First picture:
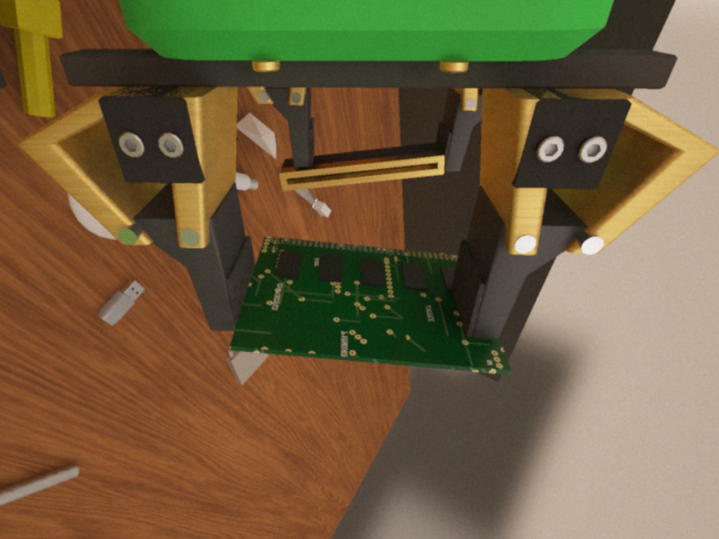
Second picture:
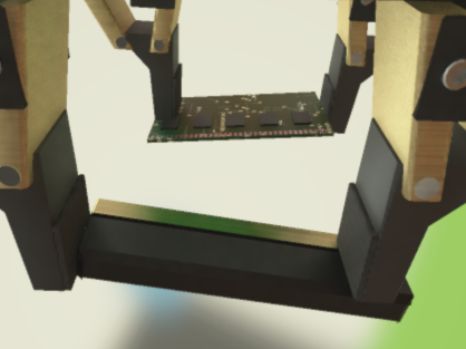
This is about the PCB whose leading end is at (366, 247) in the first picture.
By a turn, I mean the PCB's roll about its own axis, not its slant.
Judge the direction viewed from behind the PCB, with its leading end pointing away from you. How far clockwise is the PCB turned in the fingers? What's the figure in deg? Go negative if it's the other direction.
6
